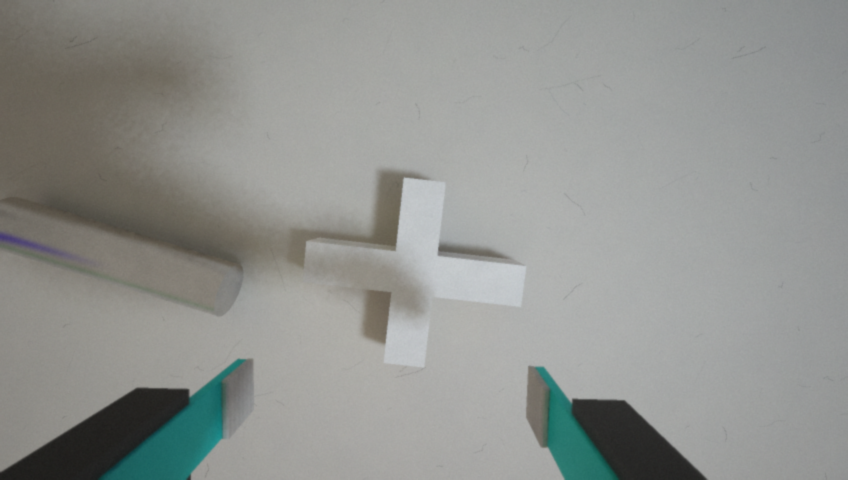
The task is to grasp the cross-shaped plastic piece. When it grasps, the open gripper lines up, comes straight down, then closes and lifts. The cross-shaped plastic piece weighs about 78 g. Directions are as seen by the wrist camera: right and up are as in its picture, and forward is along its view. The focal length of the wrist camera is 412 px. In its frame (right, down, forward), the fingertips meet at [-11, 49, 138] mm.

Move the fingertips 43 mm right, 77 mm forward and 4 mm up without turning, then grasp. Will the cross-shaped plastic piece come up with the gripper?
No.

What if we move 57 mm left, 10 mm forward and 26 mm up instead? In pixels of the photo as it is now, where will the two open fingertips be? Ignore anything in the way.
[105, 301] and [360, 307]

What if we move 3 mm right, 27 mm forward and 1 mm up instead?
[290, 358] and [517, 364]
